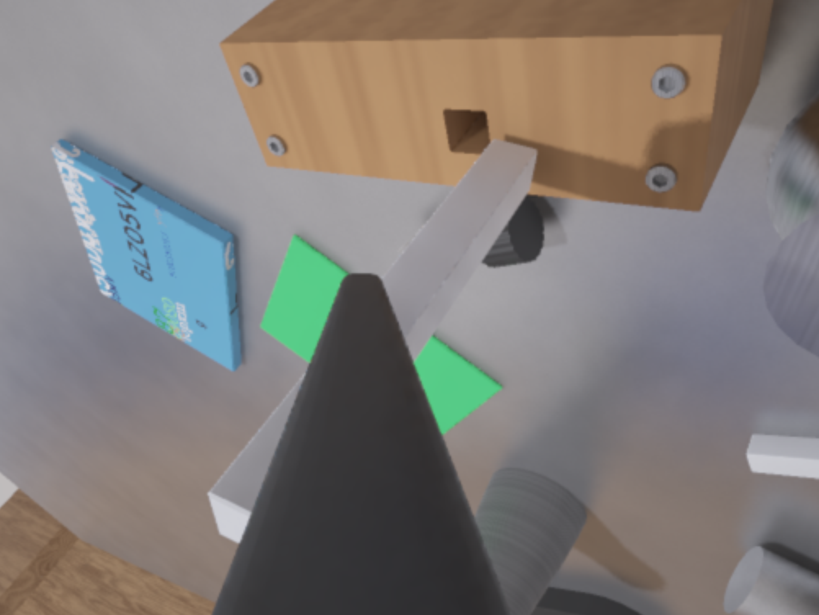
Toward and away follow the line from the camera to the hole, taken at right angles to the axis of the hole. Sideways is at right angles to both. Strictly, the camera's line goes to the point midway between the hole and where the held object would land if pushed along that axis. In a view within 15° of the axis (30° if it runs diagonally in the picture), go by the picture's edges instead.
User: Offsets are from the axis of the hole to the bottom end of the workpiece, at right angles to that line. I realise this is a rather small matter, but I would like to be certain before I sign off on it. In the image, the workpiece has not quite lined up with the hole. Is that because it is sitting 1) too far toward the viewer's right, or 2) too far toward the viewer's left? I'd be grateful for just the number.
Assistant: 1
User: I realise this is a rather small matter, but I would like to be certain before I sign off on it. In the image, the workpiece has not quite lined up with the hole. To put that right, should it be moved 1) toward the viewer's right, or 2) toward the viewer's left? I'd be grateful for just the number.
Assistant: 2
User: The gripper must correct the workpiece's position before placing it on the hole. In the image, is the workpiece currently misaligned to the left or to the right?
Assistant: To the right
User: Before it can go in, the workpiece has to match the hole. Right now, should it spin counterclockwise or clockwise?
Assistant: counterclockwise
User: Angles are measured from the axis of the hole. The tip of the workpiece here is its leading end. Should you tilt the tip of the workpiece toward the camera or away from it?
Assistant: toward
